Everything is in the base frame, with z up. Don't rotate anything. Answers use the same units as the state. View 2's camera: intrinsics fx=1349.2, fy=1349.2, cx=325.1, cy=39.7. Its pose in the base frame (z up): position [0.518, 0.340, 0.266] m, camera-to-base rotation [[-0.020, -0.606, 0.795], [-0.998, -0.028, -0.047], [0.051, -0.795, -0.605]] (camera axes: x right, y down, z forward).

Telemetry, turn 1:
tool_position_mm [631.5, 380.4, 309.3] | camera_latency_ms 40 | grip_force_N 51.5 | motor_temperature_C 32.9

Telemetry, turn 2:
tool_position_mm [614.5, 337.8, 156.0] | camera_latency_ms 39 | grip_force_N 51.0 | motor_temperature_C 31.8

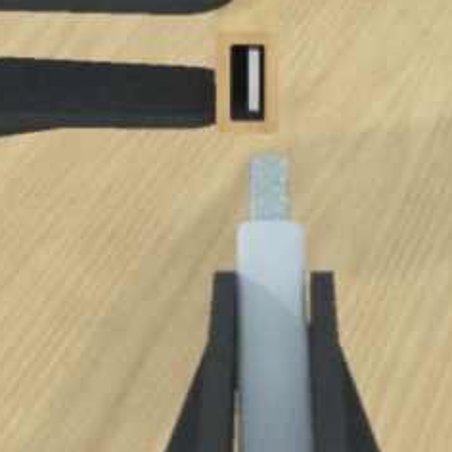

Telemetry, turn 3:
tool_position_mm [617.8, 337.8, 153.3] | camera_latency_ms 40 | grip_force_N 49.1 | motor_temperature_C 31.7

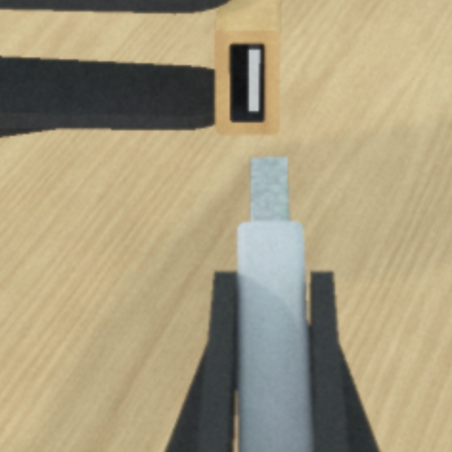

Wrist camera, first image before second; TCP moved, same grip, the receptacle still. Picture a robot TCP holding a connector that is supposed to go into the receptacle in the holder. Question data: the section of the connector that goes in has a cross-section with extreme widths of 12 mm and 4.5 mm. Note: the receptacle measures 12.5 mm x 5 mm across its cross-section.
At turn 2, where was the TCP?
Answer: [614.5, 337.8, 156.0]

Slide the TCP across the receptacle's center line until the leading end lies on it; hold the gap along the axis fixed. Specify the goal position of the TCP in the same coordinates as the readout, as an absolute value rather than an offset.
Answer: [618.0, 340.9, 154.4]

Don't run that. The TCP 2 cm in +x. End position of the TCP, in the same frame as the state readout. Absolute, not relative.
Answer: [637.8, 337.8, 153.3]
